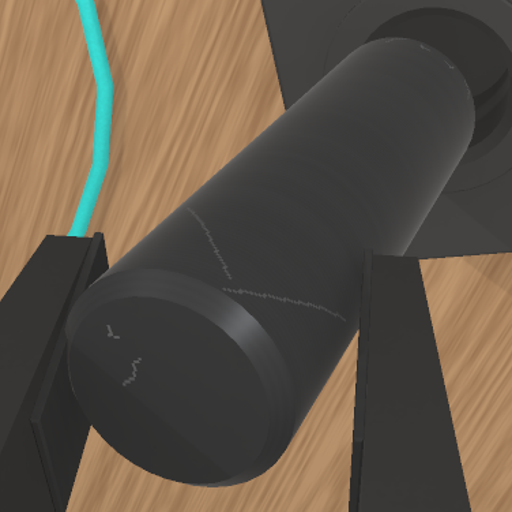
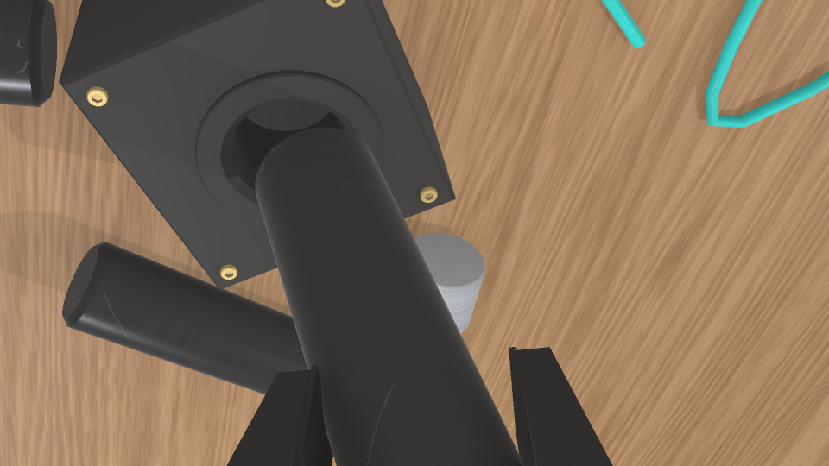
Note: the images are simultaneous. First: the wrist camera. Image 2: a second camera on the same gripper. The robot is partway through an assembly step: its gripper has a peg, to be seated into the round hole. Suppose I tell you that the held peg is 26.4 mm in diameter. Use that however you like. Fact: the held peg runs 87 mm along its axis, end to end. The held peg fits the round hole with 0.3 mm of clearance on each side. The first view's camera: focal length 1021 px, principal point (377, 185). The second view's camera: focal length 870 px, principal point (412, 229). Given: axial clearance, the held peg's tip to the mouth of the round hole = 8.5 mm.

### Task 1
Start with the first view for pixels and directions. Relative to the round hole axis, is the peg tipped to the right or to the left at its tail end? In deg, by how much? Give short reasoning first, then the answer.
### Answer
Tip at (403, 107)
50 mm back along its center line: (300, 232)
If it were straight, that would be at (357, 246)
The difference has a component of 58.6 px to the left
At about 7.57 px/mm, that's 58.6 / 7.57 = 7.7 mm
Its tail end leans asin(7.7 / 50) = 9° that way, so its tip points to the right
=> Left, 9°
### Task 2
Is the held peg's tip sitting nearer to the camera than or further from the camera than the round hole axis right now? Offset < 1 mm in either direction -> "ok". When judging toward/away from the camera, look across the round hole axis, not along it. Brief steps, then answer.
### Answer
The first view: tip at (403, 107), round hole at (435, 90)
The second view: tip at (314, 174), round hole at (291, 156)
Let g be the gap along the axis, d the offset away from the first view's camera, and s the offset to the right in the first view
s ≈ -4.5 mm
In the first view it looks 4.2 mm out along the axis: 0.36 g + 0.93 d + 0.03 s = 4.2
In the second view it looks 4.1 mm out along the axis: 0.58 g - 0.81 d - 0.05 s = 4.1
Solving: g = 8.6 mm, d = 1.3 mm
=> Further
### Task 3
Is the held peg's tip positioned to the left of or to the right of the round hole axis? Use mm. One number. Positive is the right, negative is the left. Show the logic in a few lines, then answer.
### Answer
Tip at (403, 107), round hole at (435, 90)
Gap along the axis ≈ 8.5 mm
Pushed straight in, it lands at (409, 90)
Its miss has a component of 24.4 px to the left
Scale that way ≈ 5.49 px/mm
Offset = 24.4 / 5.49 = 4.4 mm
=> -4.4
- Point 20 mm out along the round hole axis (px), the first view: (423, 133)
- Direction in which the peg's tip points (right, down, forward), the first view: [0.30, -0.40, 0.87]
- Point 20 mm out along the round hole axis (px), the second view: (296, 213)
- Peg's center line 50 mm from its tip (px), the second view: (379, 339)
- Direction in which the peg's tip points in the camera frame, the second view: [-0.31, -0.62, 0.72]
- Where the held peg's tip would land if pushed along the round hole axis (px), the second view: (312, 151)
